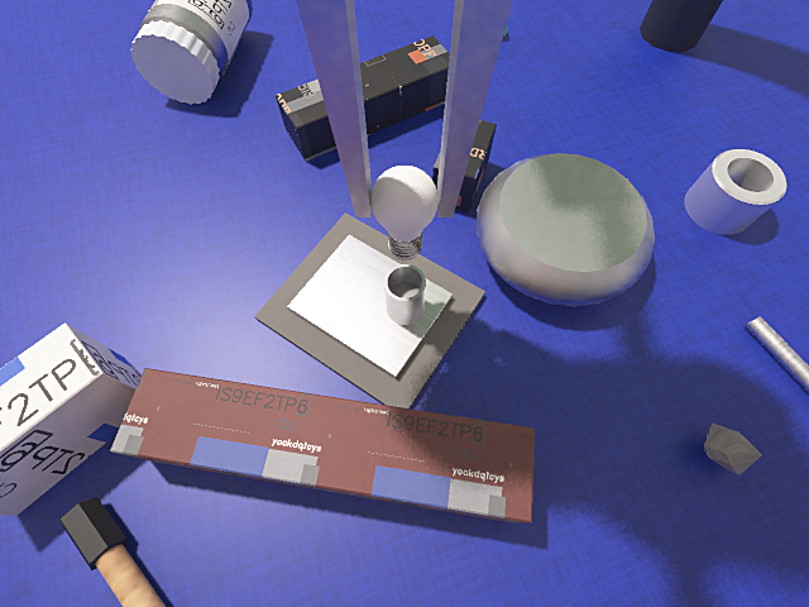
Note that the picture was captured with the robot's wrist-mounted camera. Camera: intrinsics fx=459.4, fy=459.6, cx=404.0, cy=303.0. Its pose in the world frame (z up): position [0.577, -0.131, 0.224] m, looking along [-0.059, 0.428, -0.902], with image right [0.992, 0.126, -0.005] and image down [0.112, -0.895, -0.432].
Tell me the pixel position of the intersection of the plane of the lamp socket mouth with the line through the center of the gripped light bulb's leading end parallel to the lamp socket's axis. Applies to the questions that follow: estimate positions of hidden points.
(405, 266)
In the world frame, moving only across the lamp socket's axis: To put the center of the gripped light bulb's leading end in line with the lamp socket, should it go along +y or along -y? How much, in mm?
-y, 8 mm
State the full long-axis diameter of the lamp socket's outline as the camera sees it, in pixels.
35 px
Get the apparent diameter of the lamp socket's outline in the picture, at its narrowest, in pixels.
31 px
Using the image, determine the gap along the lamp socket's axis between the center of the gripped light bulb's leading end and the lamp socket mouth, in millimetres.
16 mm
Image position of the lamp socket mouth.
(404, 282)
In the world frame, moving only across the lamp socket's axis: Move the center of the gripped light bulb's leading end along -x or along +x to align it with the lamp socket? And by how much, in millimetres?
+x, 1 mm
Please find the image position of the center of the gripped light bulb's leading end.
(405, 246)
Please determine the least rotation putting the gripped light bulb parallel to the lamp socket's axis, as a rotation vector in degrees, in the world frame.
[1, 0, 0]
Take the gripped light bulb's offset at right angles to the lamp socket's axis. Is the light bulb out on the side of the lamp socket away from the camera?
Yes
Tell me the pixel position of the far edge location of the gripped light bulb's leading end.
(405, 233)
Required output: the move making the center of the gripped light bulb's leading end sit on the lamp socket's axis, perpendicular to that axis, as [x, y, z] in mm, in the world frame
[0.8, -7.9, 0.0]
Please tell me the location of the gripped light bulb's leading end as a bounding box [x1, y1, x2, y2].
[388, 233, 421, 260]
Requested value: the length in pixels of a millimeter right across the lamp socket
2.3
